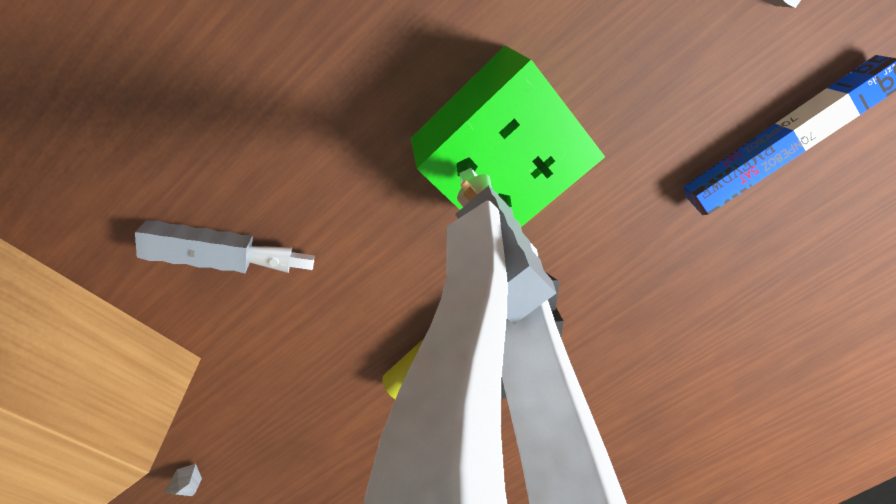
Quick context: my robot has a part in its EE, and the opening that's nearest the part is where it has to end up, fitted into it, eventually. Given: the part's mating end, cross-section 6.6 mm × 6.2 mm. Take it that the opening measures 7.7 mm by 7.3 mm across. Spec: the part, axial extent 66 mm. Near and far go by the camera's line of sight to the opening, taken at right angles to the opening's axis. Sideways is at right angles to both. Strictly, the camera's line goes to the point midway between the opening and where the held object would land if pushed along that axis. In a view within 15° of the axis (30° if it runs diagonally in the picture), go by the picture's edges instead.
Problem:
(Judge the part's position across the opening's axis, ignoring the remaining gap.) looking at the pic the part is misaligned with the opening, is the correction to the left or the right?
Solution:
to the right

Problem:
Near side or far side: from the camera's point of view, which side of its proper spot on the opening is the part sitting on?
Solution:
Far side

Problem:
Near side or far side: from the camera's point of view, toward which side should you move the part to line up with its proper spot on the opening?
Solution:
Near side
